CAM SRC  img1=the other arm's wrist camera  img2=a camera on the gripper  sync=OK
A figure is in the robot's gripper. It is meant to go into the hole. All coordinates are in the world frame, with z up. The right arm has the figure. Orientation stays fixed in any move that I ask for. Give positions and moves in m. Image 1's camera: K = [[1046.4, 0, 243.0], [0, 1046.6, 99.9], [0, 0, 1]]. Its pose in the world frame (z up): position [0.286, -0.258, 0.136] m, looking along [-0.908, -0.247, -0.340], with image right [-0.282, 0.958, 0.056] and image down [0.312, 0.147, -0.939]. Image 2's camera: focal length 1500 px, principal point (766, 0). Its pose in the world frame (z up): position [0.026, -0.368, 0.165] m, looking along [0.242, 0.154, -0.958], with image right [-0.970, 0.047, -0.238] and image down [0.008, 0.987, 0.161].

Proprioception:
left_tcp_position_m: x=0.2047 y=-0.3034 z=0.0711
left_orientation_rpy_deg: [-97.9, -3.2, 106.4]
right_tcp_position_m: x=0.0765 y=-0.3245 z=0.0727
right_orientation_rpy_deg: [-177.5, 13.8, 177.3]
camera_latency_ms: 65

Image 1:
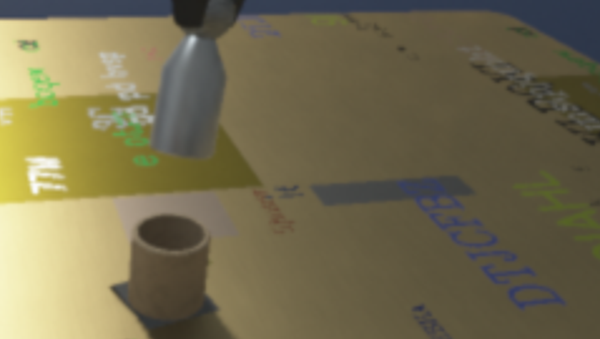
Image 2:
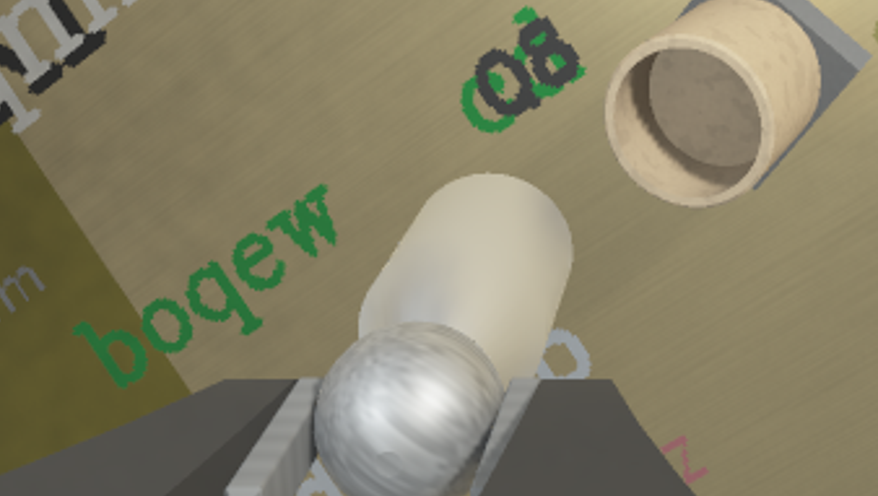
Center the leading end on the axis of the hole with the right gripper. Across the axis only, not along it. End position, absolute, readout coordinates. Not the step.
x=0.0674 y=-0.3280 z=0.0734
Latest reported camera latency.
65 ms
